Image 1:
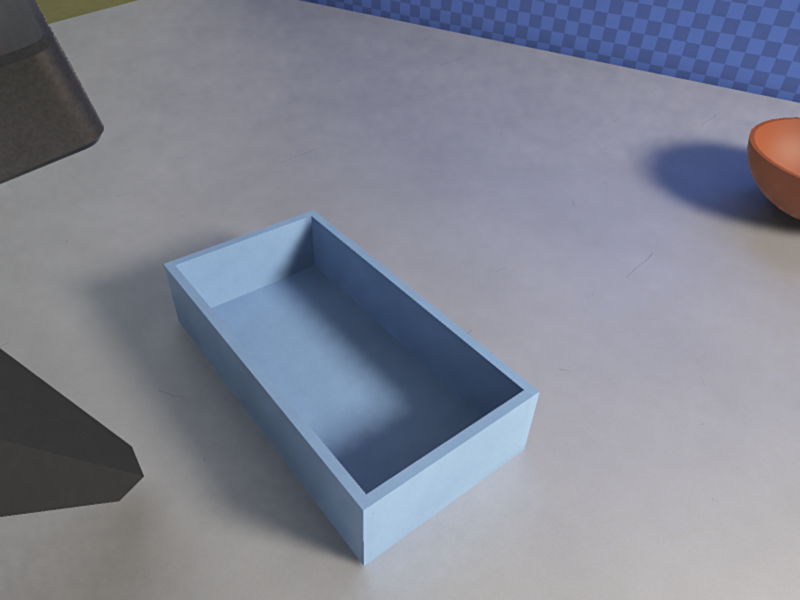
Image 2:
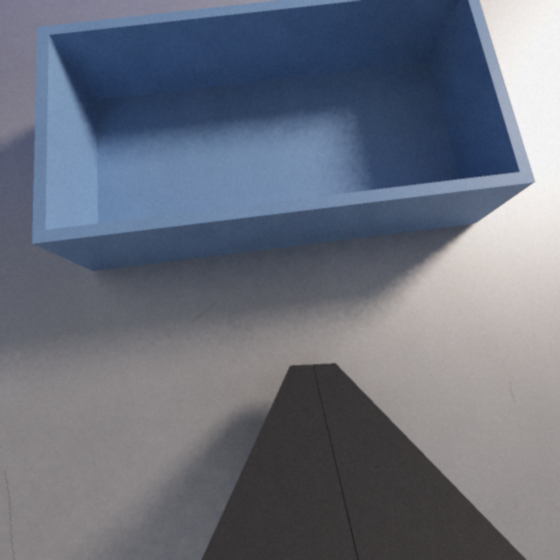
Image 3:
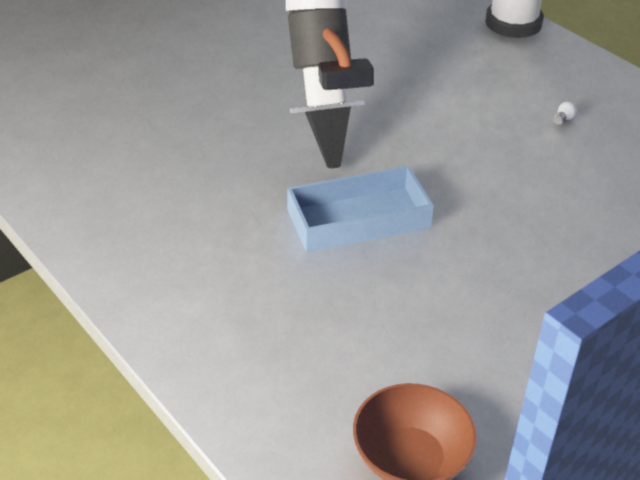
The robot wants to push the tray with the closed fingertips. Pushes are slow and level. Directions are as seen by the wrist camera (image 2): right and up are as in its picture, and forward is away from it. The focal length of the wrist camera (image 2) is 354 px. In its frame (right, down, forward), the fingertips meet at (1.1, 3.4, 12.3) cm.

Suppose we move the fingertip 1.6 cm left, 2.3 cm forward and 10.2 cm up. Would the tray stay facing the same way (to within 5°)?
Yes
